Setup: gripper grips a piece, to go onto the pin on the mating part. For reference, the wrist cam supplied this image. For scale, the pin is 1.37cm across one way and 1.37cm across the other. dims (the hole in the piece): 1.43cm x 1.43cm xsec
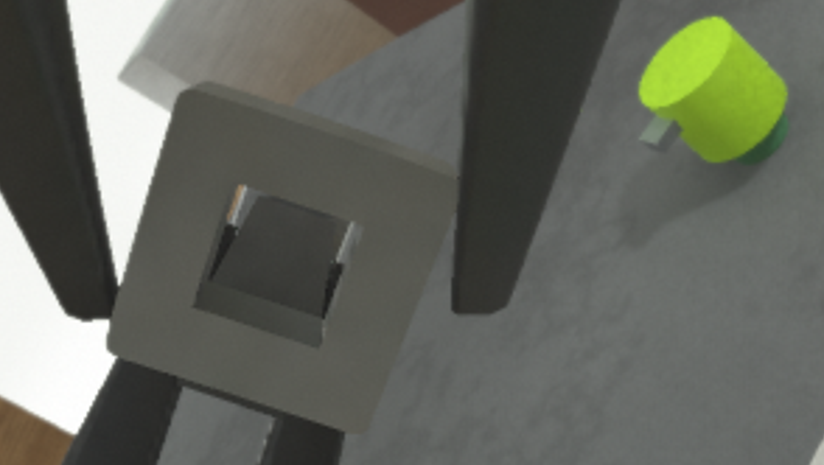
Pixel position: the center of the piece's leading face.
(285, 243)

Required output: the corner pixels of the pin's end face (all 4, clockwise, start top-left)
(210, 282), (320, 320), (282, 420), (176, 384)

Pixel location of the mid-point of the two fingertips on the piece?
(284, 305)

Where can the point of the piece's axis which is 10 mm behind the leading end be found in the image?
(277, 264)

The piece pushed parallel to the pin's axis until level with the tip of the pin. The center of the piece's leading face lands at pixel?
(286, 241)

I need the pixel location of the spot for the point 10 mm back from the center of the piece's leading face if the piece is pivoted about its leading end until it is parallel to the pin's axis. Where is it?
(278, 264)

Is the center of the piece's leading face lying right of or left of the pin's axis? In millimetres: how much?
Right, 0.1 mm

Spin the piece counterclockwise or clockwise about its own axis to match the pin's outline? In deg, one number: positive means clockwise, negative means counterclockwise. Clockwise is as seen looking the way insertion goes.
1

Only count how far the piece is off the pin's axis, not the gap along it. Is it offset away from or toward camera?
Toward

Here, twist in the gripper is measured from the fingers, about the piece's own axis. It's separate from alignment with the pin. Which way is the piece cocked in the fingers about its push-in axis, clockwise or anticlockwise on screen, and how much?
clockwise, 20°

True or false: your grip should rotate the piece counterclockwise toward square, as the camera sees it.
True
